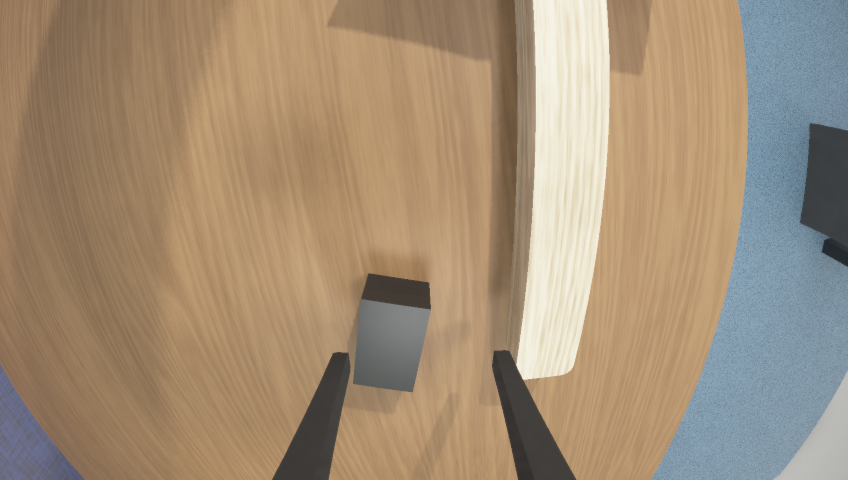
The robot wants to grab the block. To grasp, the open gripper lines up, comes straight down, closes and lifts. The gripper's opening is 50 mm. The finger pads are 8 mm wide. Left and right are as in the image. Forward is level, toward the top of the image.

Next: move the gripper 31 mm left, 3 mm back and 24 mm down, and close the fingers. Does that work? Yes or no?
No

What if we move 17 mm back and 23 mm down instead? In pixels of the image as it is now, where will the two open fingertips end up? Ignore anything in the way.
(362, 357) and (479, 355)

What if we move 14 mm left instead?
(312, 358) and (454, 359)
